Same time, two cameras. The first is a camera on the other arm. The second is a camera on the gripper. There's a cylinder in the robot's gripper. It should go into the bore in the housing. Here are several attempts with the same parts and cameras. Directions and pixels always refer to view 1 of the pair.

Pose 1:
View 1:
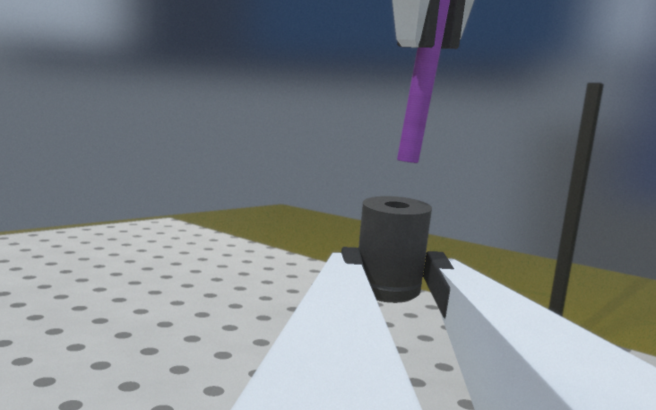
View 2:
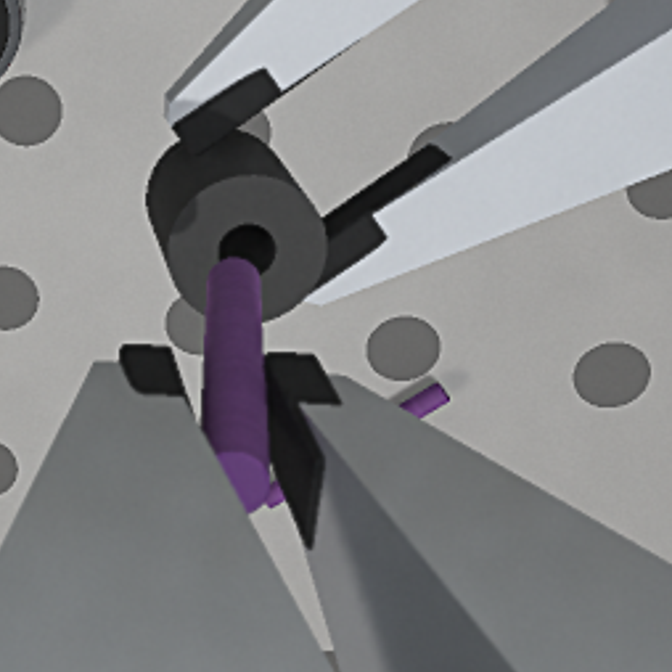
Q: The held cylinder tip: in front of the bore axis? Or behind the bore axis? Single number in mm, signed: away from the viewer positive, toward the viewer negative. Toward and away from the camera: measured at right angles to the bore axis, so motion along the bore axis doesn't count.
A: 3

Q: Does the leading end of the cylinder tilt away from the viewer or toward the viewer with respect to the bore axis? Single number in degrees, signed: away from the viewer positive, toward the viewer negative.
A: -8

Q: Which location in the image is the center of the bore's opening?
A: [397, 204]

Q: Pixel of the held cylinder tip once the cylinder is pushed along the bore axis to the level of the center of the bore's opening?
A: [402, 202]

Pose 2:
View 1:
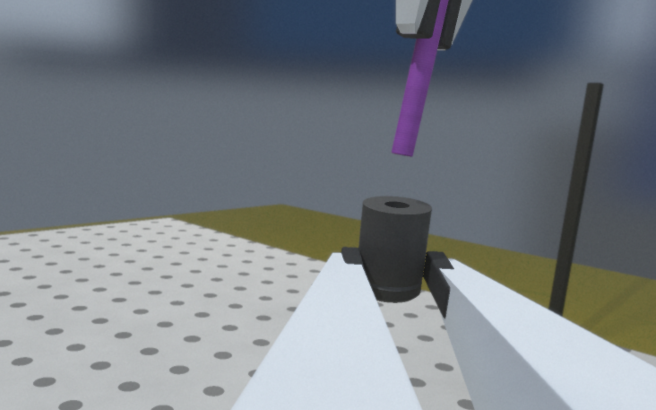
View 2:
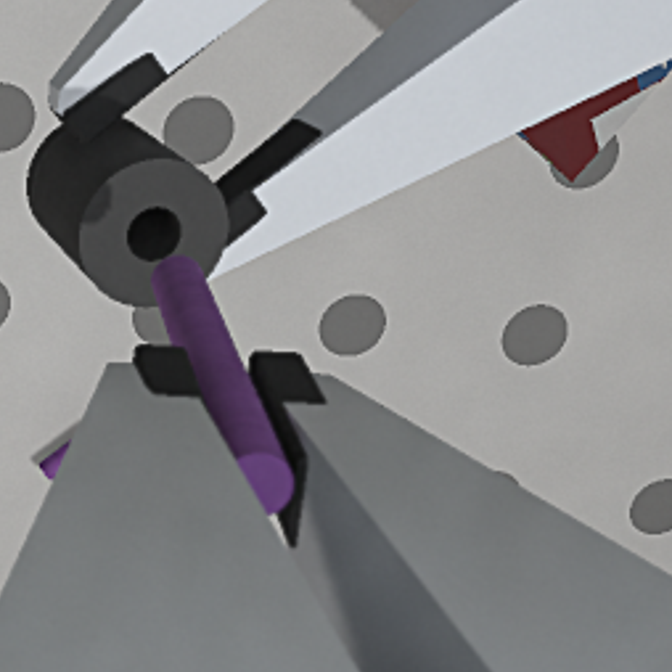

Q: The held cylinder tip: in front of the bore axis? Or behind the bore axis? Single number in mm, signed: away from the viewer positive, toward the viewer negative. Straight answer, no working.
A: 2

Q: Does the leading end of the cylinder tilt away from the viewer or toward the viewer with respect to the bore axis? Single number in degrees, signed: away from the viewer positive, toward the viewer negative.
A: -11

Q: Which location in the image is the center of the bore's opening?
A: [397, 204]

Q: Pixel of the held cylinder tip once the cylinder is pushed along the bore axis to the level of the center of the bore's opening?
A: [396, 202]

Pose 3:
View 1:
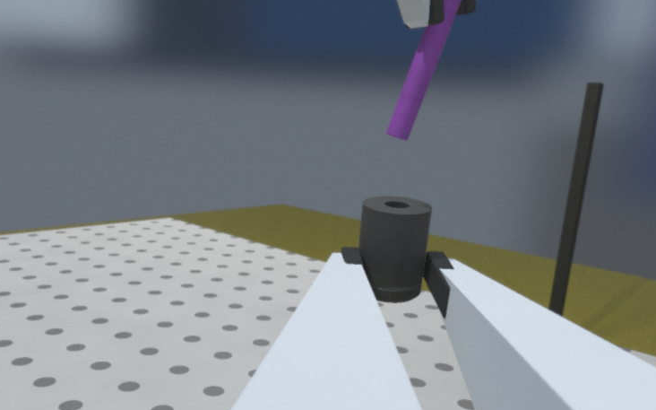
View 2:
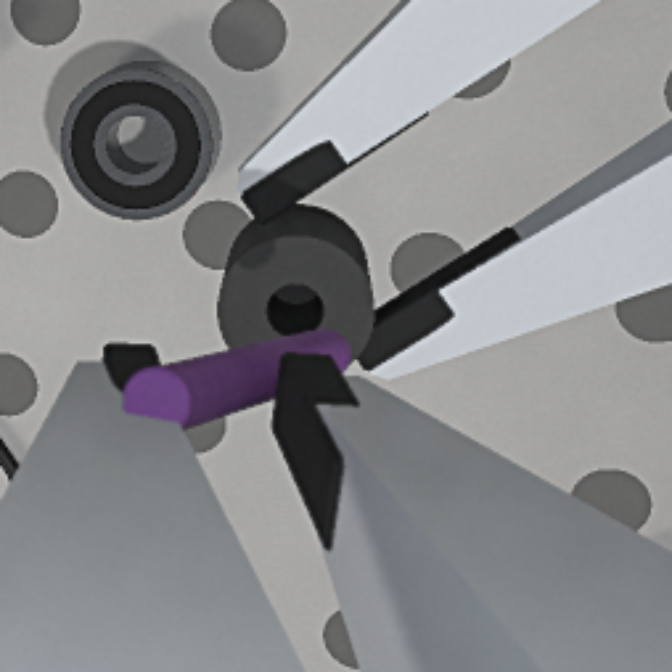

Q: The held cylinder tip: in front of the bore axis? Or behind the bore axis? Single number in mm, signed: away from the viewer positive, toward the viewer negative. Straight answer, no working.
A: -3

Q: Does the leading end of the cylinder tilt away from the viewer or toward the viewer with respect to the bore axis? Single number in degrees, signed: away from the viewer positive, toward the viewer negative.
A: -10

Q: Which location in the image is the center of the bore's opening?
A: [397, 204]

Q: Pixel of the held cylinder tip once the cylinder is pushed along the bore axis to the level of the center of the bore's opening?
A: [388, 206]
